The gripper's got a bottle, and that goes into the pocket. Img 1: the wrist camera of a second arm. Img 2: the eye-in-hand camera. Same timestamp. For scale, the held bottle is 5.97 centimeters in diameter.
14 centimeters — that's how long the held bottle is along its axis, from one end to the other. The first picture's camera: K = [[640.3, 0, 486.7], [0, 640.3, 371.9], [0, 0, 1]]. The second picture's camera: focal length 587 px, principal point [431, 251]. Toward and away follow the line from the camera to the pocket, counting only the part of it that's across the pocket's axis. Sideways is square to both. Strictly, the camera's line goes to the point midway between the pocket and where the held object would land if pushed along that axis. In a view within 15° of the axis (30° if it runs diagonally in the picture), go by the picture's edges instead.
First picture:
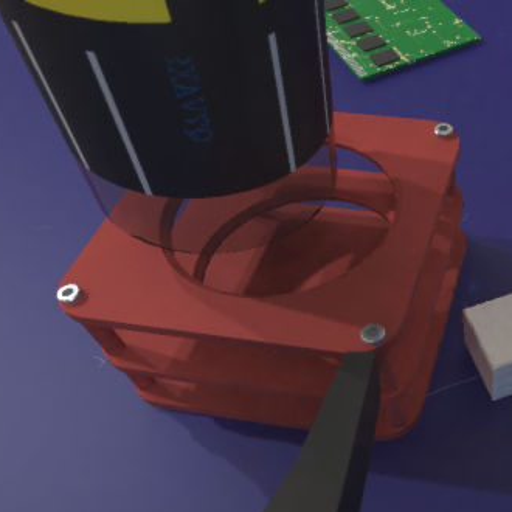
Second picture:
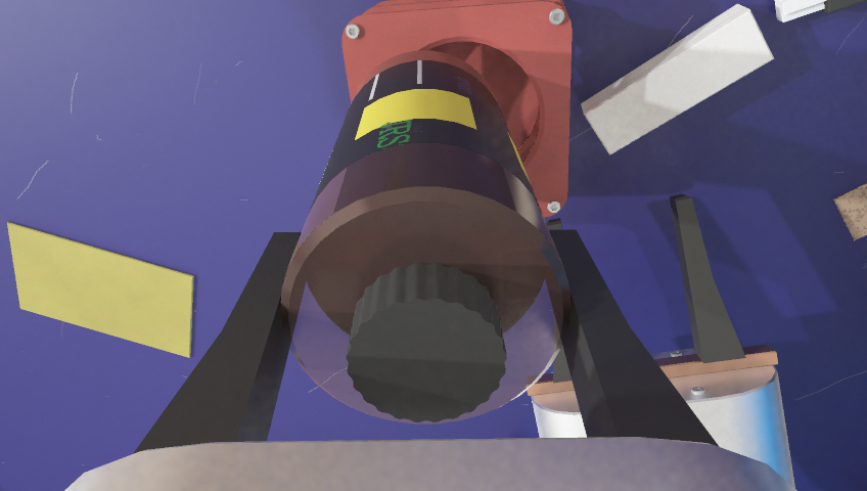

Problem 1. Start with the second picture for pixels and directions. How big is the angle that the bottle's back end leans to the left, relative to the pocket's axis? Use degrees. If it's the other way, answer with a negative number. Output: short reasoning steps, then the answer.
Leading end at [424, 127]
50 mm back along its center line: [424, 176]
If it were straight, that would be at [400, 177]
The difference has a component of 22.3 px to the right
At about 3.13 px/mm, that's 22.3 / 3.13 = 7.1 mm
Its back end leans asin(7.1 / 50) = 8° that way, so its leading end points to the left
Answer: -8
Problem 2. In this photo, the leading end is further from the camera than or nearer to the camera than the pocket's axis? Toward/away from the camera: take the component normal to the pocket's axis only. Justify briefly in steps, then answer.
The second picture: leading end at [424, 127], pocket at [463, 120]
The first picture: leading end at [221, 172], pocket at [282, 205]
Let g be the gap along the axis, d the offset away from the second picture's camera, and s the offset to the right in the second picture
s ≈ -13.3 mm
In the second picture it looks 7.1 mm out along the axis: 0.31 g + 0.95 d + 0.08 s = 7.1
In the first picture it looks 12.2 mm out along the axis: 0.78 g - 0.32 d - 0.54 s = 12.2
Solving: g = 8.8 mm, d = 5.7 mm
Answer: Further
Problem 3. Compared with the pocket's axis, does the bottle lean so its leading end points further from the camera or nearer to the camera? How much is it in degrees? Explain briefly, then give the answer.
Leading end at [424, 127]
50 mm back along its center line: [424, 176]
If it were straight, that would be at [400, 177]
The difference has a component of 8.5 px nearer to the camera
At about 2.85 px/mm, that's 8.5 / 2.85 = 3.0 mm
Its back end leans asin(3.0 / 50) = 3° that way, so its leading end points further from the camera
Answer: 3° further
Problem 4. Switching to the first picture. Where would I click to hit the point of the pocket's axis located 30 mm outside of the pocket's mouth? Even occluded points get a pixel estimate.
[245, 105]
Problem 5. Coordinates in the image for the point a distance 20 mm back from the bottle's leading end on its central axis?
[202, 105]
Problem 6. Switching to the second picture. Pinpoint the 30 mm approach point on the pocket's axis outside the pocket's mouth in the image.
[455, 146]
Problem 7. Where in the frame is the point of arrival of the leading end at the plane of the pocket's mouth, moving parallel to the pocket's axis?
[427, 121]
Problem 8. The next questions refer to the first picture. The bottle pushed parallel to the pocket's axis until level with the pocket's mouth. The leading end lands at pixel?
[233, 199]
